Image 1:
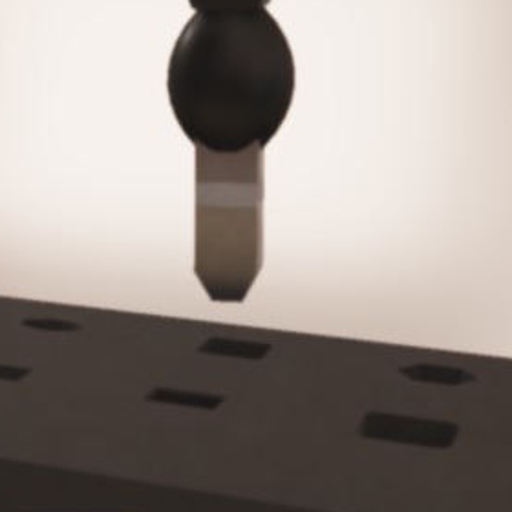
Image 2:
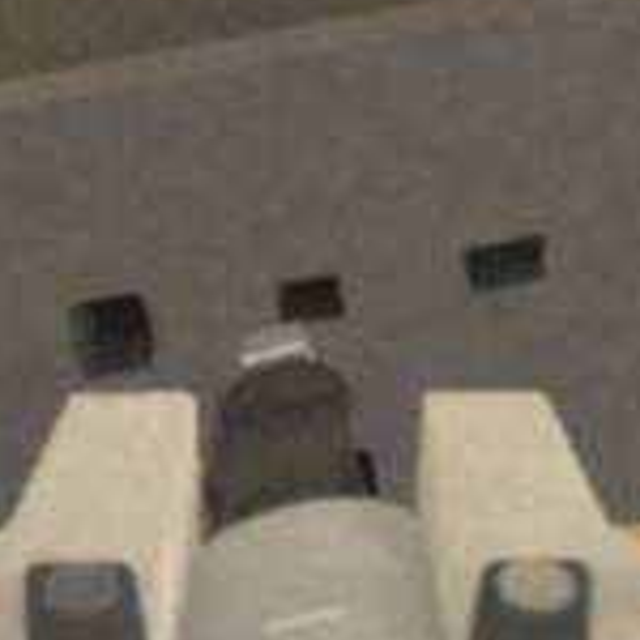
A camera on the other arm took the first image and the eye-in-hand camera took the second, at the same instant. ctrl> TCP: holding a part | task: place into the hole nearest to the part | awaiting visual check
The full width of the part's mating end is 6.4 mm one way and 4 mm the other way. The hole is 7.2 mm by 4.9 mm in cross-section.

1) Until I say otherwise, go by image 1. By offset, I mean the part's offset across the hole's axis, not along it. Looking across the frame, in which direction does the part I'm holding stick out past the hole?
To the right.
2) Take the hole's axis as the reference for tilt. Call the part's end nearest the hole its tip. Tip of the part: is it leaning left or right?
Right.
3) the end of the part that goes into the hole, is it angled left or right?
right
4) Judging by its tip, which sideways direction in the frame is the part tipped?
Right
